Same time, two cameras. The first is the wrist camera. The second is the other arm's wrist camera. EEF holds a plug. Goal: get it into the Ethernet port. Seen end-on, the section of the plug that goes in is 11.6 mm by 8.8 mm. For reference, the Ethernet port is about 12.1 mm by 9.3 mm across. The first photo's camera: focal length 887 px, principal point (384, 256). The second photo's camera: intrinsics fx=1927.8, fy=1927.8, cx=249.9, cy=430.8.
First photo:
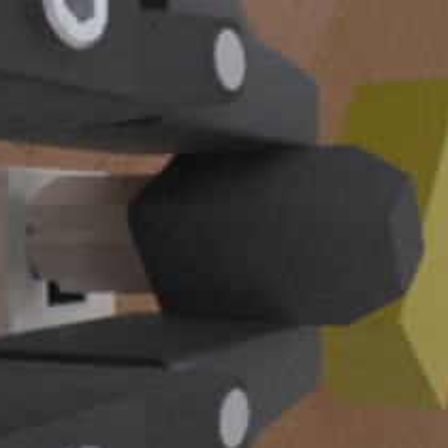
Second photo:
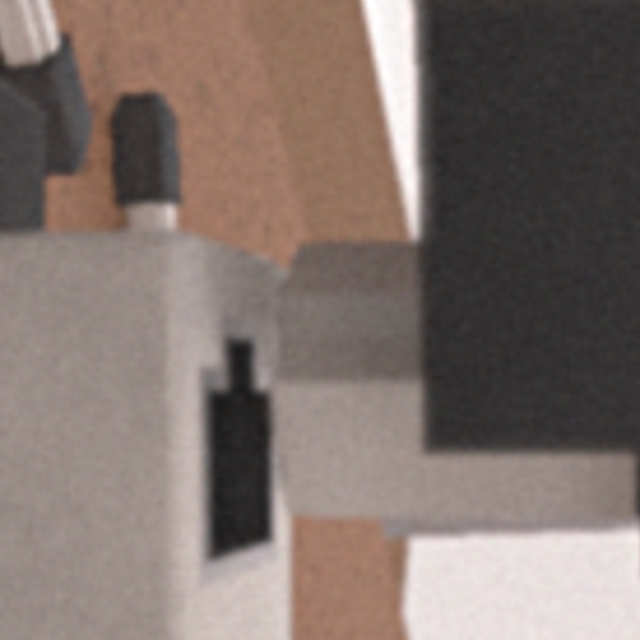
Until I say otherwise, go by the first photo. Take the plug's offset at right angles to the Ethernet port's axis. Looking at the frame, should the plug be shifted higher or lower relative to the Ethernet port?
Lower

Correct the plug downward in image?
Yes

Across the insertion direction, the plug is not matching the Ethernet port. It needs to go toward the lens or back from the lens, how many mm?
Back from the lens, 4.0 mm.

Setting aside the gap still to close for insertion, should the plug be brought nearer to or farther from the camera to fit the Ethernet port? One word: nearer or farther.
farther

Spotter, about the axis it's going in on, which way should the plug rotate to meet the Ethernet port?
Clockwise

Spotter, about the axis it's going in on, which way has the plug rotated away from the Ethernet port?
Counterclockwise
